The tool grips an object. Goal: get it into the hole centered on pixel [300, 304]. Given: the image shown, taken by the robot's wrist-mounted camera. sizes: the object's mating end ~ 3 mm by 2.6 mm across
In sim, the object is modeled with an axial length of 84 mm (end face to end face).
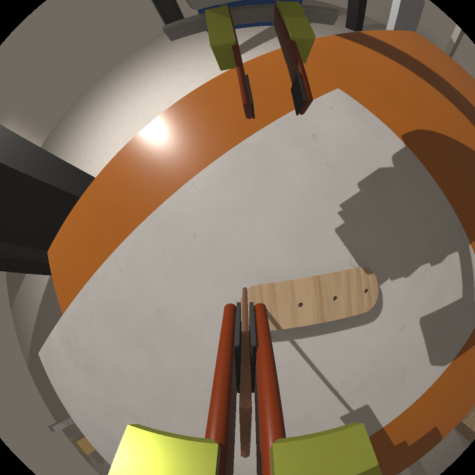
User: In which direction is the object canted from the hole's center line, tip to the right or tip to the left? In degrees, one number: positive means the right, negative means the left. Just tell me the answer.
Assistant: -9.6
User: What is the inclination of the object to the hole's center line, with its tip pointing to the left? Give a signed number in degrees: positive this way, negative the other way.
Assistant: 9.6
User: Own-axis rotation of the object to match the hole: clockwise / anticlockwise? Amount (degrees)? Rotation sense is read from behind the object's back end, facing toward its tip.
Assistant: Hard to tell from this view: probably between 17.0° clockwise and 33.0° anticlockwise. I'd look again from closer, or from another side.
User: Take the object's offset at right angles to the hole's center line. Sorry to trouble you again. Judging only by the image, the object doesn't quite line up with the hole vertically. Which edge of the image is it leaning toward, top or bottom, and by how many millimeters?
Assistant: Top, 11.3 mm
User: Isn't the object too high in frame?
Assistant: Yes
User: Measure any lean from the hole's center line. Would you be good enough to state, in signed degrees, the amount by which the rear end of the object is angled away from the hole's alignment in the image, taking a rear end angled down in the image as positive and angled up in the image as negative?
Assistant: +13.5°
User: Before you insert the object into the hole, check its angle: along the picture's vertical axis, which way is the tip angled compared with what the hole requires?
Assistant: Up
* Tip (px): (244, 289)
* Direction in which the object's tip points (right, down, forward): [0.03, -0.08, 1.00]
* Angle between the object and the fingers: 11.4°
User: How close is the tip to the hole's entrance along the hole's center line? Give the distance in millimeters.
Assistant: Can't tell exactly when looking along the axis: about 0 to 12 mm. A look from the side would help.
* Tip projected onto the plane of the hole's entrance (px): (247, 288)
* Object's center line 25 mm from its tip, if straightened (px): (235, 293)
